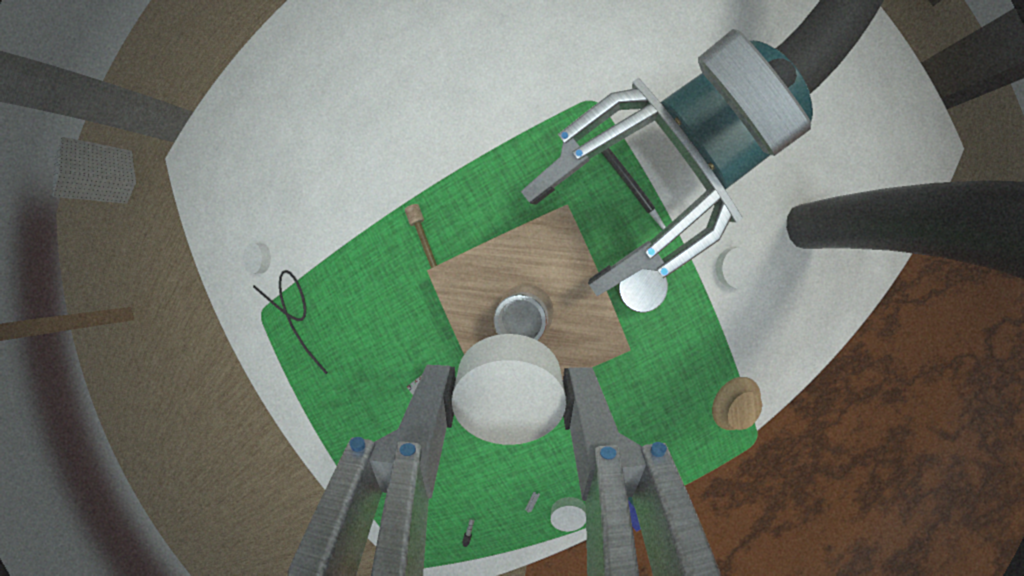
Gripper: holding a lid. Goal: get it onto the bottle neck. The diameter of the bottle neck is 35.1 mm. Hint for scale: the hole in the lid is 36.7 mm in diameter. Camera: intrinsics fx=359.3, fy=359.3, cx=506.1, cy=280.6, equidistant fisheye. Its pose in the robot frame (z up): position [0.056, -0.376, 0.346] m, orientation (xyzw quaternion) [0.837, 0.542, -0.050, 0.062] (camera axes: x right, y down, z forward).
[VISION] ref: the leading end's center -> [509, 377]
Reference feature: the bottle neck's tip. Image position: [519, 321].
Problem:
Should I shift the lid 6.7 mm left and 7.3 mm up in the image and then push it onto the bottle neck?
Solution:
Not yet. Swing the lid's back end 7 degrees left and 19 degrees up in the image, pivoting on its leading end. Then make that move, and guide it straight on.
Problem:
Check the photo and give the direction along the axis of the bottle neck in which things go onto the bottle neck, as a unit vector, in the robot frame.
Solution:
[0.00, 0.00, -1.00]
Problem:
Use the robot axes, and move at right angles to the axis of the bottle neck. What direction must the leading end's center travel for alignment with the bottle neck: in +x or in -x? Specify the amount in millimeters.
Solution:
-x, 9.4 mm
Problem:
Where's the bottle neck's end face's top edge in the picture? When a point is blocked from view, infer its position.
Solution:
[519, 295]
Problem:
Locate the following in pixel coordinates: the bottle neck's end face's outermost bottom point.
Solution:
[519, 346]
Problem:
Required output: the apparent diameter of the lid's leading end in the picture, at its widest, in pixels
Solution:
102 px
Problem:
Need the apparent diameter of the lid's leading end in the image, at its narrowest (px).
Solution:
81 px
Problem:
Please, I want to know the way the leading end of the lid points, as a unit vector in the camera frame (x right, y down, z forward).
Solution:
[0.02, -0.37, 0.93]
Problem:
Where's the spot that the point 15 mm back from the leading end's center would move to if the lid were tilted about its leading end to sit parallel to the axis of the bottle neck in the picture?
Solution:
[503, 390]
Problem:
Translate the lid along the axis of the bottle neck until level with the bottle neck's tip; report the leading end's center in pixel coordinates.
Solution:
[529, 332]
